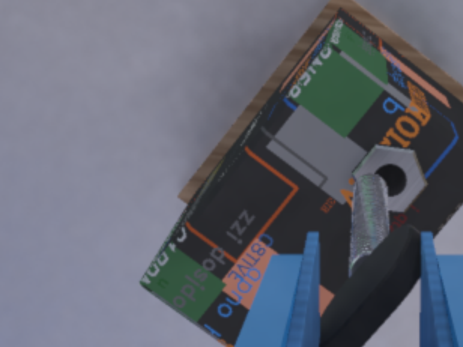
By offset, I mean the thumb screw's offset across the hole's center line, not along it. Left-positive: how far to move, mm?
-3.0 mm
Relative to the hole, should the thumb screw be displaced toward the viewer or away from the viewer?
Away from the viewer
